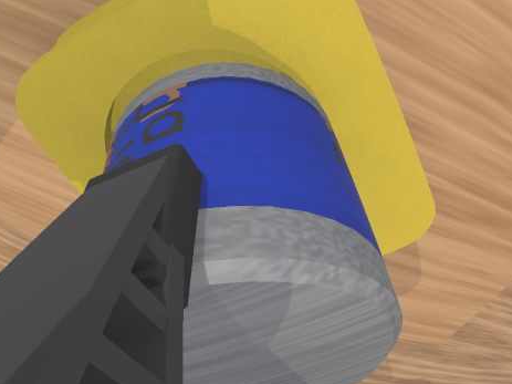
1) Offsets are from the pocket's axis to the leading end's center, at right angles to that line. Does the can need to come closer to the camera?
No.
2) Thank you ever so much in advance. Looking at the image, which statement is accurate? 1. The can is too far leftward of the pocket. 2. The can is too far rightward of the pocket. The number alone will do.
2
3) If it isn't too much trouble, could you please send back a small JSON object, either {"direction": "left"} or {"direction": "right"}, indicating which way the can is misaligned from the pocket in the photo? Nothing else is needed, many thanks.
{"direction": "right"}
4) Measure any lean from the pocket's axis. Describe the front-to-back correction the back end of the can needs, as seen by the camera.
Leaning toward the camera
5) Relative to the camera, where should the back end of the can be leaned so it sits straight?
Toward the camera
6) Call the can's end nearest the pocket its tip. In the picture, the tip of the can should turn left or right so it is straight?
right
